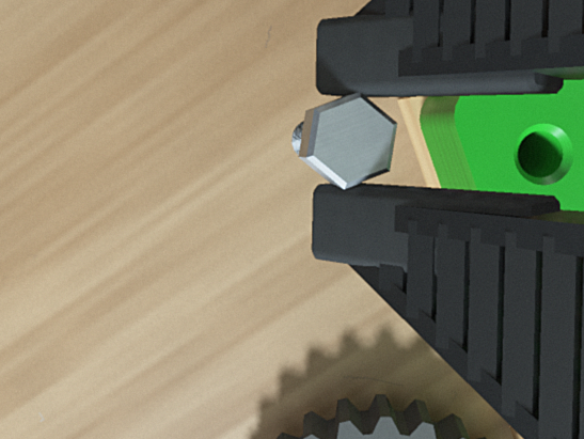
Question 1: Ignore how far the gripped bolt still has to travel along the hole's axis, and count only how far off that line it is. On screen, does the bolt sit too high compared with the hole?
Yes
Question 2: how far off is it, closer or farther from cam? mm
closer, 38.7 mm
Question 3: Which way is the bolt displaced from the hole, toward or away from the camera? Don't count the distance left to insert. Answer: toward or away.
toward
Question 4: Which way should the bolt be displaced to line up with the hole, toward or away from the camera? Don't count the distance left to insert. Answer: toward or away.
away
